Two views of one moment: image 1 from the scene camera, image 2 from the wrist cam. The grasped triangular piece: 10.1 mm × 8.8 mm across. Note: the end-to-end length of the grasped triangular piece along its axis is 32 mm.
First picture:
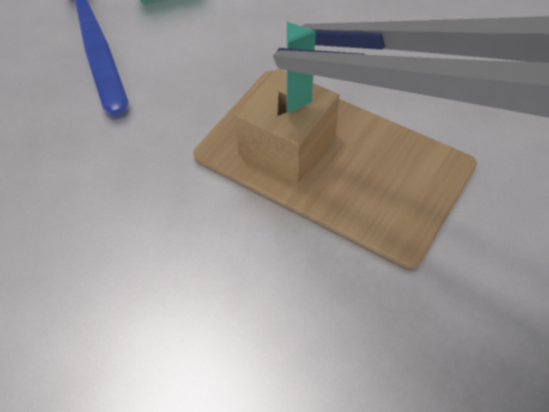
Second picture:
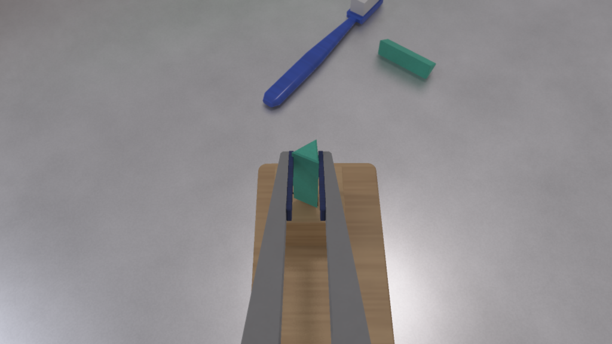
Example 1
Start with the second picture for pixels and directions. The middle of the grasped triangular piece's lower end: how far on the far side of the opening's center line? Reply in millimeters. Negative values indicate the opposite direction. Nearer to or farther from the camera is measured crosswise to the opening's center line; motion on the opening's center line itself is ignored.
-3.2
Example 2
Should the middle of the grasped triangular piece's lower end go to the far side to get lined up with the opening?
Yes
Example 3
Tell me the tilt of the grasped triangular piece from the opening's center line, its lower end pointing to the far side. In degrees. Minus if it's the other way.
0
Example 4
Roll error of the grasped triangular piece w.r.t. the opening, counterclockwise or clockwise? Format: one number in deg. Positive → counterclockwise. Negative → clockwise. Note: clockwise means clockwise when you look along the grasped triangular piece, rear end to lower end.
3
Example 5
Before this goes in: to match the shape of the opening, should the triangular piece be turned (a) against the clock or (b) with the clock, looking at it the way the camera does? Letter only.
b
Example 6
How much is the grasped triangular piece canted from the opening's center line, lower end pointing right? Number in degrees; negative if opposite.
0
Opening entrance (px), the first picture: [287, 103]
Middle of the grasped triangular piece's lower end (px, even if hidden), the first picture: [295, 103]
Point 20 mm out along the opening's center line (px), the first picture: [287, 60]
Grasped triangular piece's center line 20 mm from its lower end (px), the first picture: [296, 60]
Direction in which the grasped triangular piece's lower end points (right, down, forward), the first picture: [0.01, 0.57, 0.82]
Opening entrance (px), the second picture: [309, 193]
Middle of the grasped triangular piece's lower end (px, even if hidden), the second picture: [308, 197]
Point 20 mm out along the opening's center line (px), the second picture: [309, 165]
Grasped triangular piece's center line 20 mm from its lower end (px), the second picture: [308, 170]
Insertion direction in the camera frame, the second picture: [0.00, 0.54, 0.84]
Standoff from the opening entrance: 1.9 mm
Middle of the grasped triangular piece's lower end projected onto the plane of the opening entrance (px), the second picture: [308, 200]
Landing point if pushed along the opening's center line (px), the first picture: [295, 107]
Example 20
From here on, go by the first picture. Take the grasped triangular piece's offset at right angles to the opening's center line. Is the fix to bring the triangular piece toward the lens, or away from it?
Away from the lens, 1.8 mm.
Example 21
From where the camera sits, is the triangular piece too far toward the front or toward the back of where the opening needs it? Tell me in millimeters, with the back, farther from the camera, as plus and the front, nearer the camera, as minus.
-1.8 mm
